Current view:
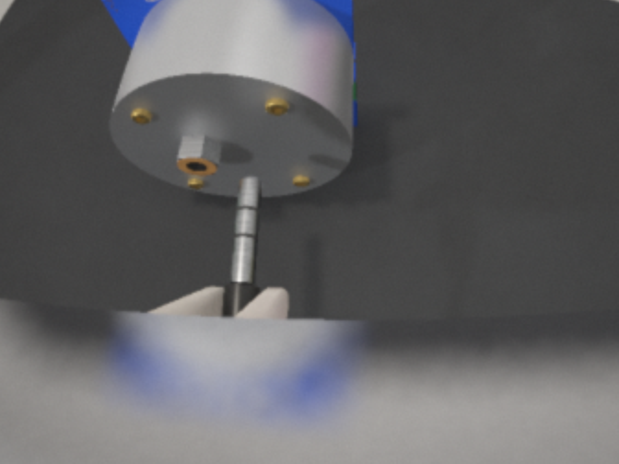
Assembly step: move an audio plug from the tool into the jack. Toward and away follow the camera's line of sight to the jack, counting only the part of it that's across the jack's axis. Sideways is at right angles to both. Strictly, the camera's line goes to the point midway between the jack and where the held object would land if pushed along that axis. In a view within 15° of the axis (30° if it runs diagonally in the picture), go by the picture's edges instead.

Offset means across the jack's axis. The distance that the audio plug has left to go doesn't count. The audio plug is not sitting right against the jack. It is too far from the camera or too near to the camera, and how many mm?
Too near to the camera, by 8.3 mm.

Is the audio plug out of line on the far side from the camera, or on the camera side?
On the camera side, 8.3 mm.

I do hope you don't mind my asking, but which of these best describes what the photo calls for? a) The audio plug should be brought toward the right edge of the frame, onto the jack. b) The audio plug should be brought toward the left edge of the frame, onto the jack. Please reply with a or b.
b

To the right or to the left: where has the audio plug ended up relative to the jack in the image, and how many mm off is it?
To the right, 16.0 mm

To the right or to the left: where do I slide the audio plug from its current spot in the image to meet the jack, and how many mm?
To the left, 16.0 mm
